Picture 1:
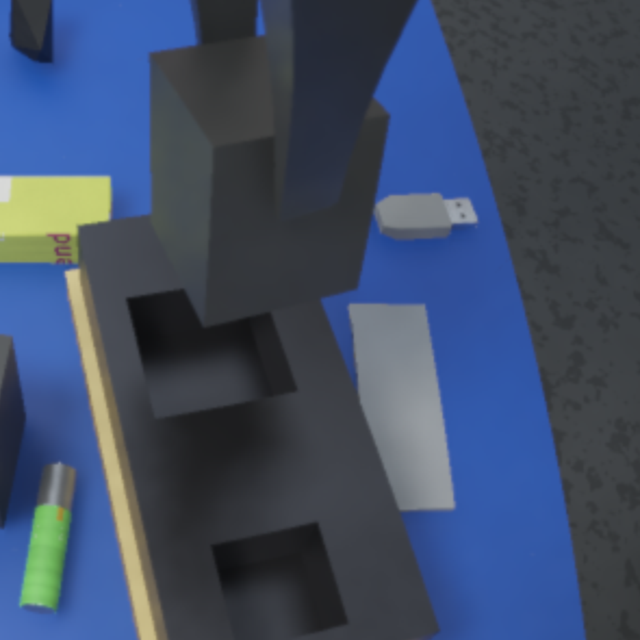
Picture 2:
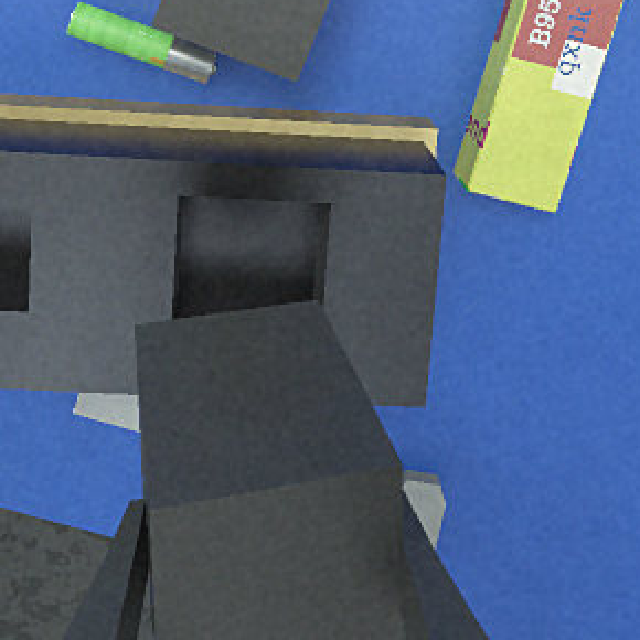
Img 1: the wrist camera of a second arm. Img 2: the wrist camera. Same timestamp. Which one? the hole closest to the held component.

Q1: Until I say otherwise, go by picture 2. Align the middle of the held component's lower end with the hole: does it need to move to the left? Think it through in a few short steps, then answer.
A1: Leading end at [231, 397], hole at [250, 272]
Gap along the axis ≈ 44.1 mm
Pushed straight in, it lands at [234, 291]
Its miss has a component of 15.5 px to the left
Scale that way ≈ 3.76 px/mm
Offset = 15.5 / 3.76 = 4.1 mm
Final answer: no
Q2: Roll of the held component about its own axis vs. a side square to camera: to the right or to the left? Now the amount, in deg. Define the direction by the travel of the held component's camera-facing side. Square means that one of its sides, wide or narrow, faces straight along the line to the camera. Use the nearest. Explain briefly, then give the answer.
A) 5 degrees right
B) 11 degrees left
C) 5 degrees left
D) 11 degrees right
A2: Across its leading end, its midline runs from [138, 411] to [319, 383]
Square to the camera, that would run from [141, 428] to [317, 367]
So it's rolled about 11° to the right
Final answer: D
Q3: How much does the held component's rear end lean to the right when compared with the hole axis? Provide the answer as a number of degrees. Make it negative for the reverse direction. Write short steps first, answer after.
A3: Leading end at [231, 397]
30 mm back along its center line: [259, 508]
If it were straight, that would be at [227, 507]
The difference has a component of 31.5 px to the right
At about 5.76 px/mm, that's 31.5 / 5.76 = 5.5 mm
Its rear end leans asin(5.5 / 30) = 11° that way, so its leading end points to the left
Final answer: 11
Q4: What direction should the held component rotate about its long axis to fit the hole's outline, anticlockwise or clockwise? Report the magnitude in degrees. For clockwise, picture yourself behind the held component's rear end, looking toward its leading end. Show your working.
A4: Across its leading end, its midline runs from [138, 411] to [319, 383]
Matched to the hole, that would run from [138, 404] to [319, 390]
So it's rolled about 5° anticlockwise
Final answer: clockwise, 5 degrees
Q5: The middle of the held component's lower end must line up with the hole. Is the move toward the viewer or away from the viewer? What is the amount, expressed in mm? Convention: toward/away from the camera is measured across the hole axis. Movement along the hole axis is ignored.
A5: toward, 5.3 mm
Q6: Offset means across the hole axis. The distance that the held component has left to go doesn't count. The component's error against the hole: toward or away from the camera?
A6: Away
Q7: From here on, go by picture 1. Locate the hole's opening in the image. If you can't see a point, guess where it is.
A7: [209, 343]
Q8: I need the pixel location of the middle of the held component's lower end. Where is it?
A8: [251, 254]
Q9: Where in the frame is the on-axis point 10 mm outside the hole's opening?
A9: [212, 324]
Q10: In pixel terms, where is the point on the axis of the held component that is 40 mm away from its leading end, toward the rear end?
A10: [263, 113]
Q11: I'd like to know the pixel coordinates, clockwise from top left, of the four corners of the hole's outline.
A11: [125, 297], [257, 275], [298, 391], [155, 418]
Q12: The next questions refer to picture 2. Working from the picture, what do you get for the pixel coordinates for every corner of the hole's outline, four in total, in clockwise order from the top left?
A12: [178, 195], [331, 203], [320, 347], [170, 340]
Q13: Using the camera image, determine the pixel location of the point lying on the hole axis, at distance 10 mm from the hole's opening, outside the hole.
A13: [250, 291]
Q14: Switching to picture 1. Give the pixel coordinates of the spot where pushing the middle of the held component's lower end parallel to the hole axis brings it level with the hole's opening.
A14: [232, 351]
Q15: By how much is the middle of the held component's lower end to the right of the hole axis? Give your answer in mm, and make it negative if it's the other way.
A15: 6.6
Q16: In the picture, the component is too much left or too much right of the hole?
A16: Too much right
